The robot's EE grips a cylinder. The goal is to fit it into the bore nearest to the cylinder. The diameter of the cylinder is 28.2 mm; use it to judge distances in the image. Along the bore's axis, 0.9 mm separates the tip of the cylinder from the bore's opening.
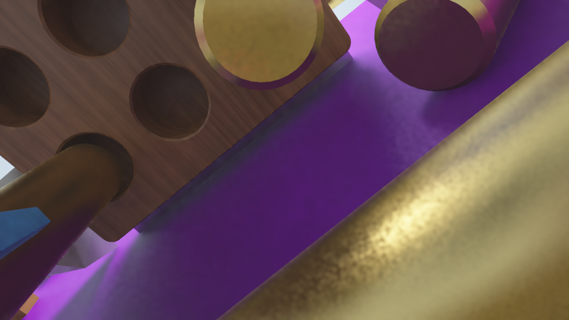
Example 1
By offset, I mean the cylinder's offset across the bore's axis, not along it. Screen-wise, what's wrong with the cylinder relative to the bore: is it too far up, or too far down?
It's too far down on the screen.
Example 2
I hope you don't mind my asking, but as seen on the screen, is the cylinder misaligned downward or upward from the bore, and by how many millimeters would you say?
Downward, 1 mm
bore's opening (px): [95, 168]
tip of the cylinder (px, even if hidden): [91, 172]
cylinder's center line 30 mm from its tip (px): [57, 201]
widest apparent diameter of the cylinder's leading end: 58 px
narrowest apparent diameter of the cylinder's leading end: 48 px
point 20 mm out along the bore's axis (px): [75, 186]
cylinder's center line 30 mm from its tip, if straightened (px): [57, 201]
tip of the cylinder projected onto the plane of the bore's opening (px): [92, 171]
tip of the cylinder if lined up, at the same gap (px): [94, 169]
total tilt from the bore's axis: 0.1 degrees
